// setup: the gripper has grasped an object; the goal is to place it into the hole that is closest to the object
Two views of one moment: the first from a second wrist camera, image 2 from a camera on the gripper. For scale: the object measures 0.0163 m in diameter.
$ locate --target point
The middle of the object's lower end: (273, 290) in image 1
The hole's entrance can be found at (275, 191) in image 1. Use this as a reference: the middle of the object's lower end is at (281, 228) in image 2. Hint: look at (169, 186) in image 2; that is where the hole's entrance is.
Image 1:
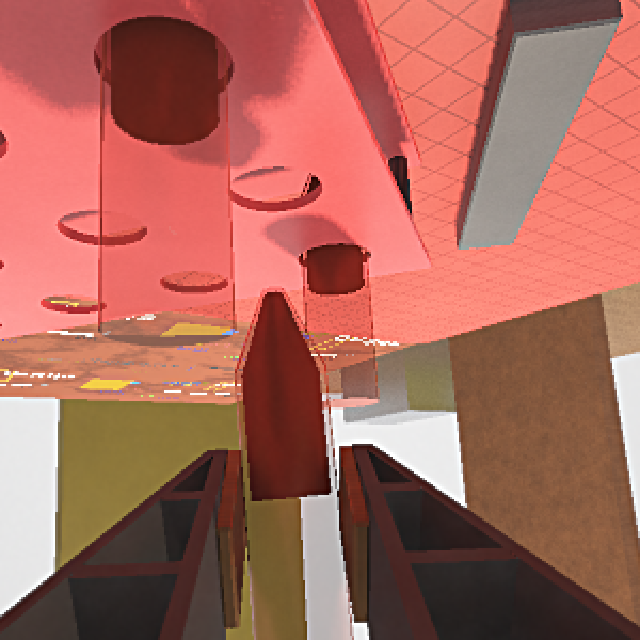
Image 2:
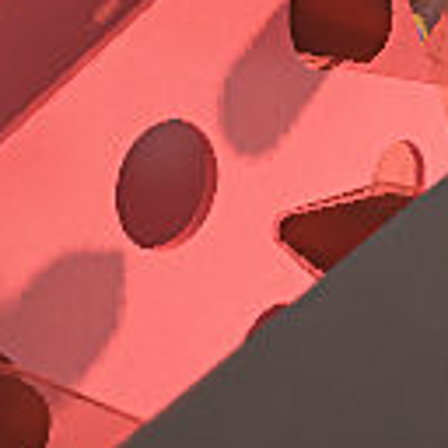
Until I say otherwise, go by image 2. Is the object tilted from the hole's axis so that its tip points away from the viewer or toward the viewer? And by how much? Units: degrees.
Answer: 1.1° away
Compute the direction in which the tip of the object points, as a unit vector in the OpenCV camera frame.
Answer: [-0.87, -0.17, 0.47]
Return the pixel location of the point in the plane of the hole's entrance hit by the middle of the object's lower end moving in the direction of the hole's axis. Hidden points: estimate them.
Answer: (166, 197)
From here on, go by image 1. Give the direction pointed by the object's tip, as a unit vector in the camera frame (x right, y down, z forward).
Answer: [-0.09, -0.98, 0.20]
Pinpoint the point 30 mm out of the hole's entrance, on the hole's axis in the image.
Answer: (282, 344)
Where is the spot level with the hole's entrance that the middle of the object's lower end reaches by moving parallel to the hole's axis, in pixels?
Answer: (268, 189)
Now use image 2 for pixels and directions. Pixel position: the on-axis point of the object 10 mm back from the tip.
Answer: (345, 242)
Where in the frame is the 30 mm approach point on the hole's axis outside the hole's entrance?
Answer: (348, 232)
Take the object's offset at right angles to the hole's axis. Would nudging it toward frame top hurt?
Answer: No
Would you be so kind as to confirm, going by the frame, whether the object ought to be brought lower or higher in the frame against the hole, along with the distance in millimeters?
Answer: Higher, 1.5 mm
